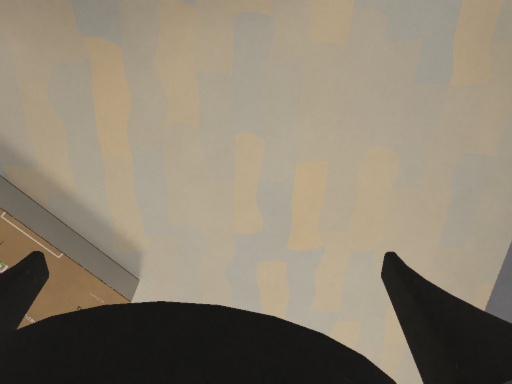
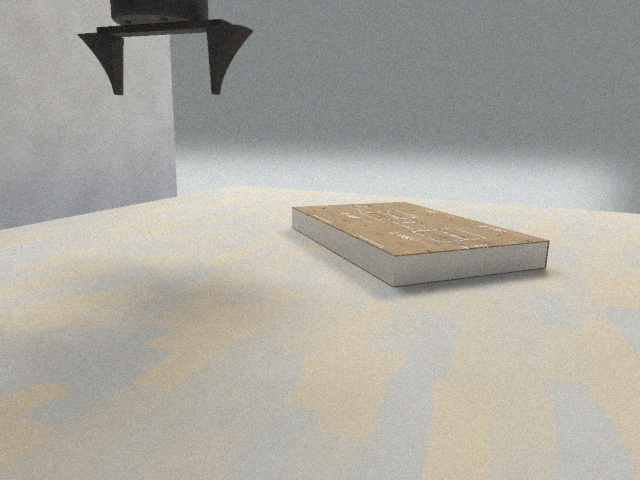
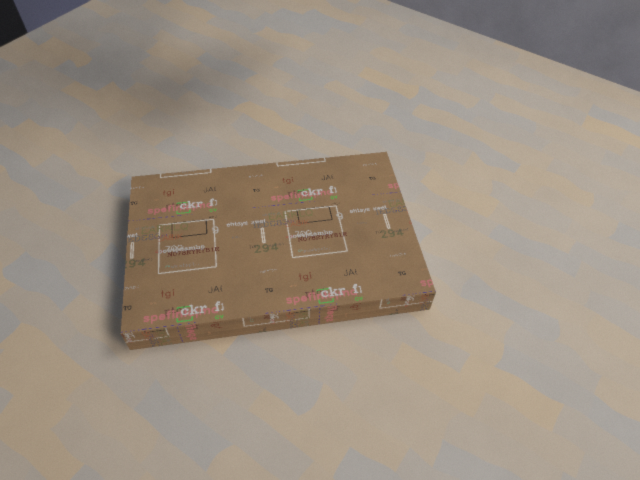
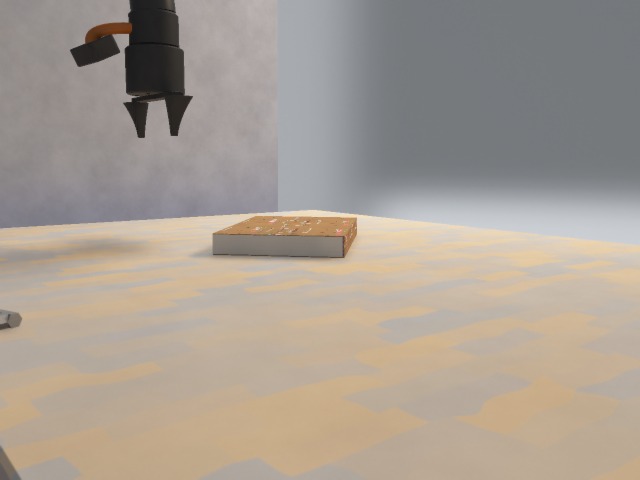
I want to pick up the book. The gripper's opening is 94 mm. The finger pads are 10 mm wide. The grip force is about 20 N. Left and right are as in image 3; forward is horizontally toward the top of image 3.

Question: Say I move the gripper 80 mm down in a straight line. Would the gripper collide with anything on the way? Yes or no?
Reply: No
